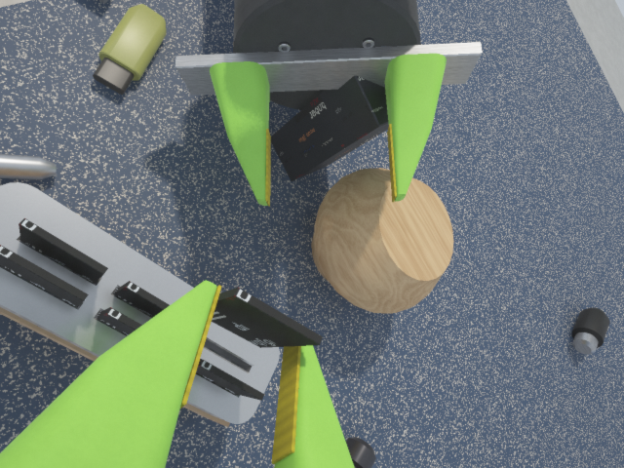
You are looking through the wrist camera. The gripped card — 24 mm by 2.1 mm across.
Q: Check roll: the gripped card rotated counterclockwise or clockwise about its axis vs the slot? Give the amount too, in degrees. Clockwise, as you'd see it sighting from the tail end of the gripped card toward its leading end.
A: 3 deg counterclockwise
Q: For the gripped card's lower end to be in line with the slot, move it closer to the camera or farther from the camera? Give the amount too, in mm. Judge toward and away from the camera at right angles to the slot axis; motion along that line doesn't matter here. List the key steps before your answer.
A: Leading end at (227, 326), slot at (223, 353)
Gap along the axis ≈ 31.4 mm
Pushed straight in, it lands at (193, 329)
Its miss has a component of 31.9 px closer to the camera
Scale that way ≈ 2.75 px/mm
Offset = 31.9 / 2.75 = 11.6 mm
Final answer: 11.6 mm farther
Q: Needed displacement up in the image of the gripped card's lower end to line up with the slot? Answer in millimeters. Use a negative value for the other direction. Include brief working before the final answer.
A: Leading end at (227, 326), slot at (223, 353)
Gap along the axis ≈ 31.4 mm
Pushed straight in, it lands at (193, 329)
Its miss has a component of 24.7 px up in the image
Scale that way ≈ 2.93 px/mm
Offset = 24.7 / 2.93 = 8.4 mm
Final answer: -8.4
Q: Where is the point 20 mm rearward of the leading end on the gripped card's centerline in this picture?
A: (257, 321)
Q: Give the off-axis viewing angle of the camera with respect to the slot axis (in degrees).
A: 22
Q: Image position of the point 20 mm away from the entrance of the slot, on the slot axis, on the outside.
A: (247, 354)
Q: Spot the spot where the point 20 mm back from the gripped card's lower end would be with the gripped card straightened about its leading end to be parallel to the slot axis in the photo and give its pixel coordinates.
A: (258, 323)
